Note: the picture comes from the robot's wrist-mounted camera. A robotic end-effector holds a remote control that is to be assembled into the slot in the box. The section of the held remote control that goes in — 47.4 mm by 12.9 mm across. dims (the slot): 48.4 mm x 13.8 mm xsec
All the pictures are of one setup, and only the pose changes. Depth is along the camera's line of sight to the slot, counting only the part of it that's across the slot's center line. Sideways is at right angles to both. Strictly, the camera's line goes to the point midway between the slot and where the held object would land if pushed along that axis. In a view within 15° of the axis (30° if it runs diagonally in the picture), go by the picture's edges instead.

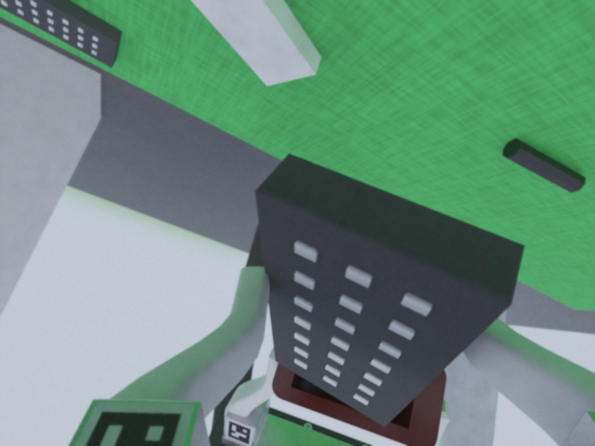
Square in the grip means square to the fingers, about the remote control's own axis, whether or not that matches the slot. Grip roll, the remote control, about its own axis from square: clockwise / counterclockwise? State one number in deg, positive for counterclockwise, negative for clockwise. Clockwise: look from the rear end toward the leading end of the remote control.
-29
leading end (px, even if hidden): (334,377)
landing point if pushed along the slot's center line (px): (334,378)

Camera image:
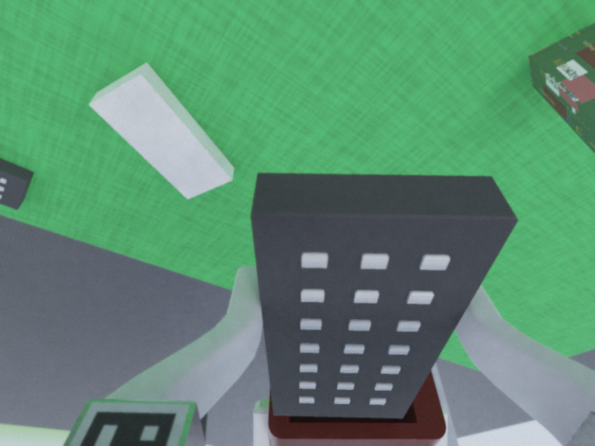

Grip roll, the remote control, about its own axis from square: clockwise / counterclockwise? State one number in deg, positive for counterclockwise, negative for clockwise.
0
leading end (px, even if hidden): (336,399)
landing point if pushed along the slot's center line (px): (335,404)

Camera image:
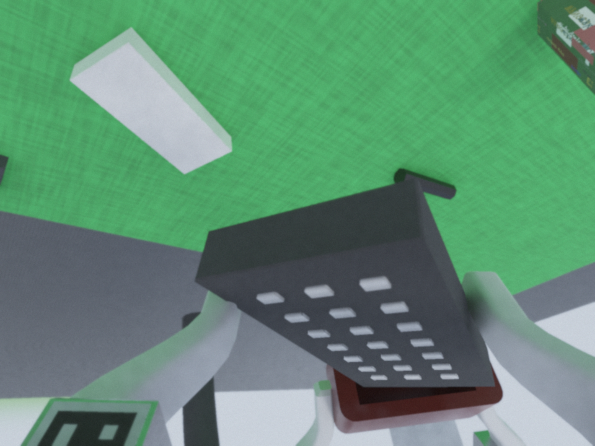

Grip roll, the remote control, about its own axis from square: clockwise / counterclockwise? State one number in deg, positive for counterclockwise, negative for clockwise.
-5
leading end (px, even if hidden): (422,369)
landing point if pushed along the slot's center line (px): (414,379)

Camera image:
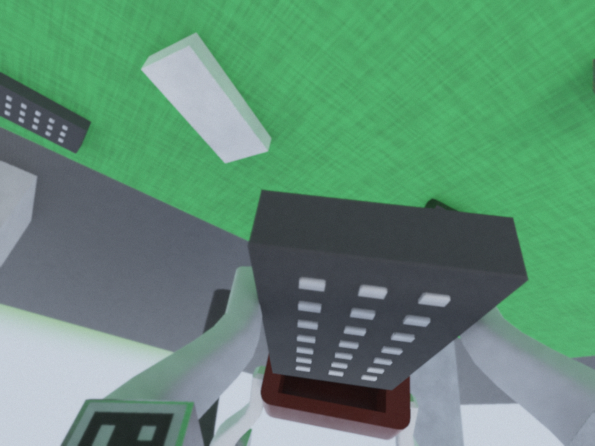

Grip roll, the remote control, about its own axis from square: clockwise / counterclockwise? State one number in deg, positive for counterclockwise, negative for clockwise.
-6
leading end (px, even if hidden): (332,365)
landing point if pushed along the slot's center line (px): (328,381)

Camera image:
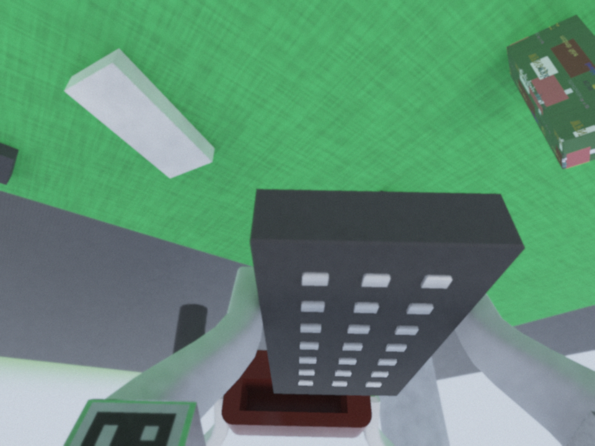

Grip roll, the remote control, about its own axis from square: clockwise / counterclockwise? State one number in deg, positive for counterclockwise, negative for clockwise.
0
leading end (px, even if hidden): (334,377)
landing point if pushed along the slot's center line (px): (329,395)

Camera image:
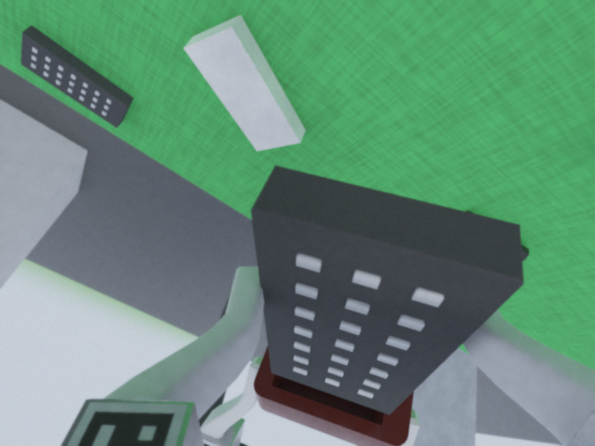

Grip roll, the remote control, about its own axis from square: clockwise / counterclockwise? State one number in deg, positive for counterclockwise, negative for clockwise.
-17
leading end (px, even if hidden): (332,377)
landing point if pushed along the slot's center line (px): (329,387)
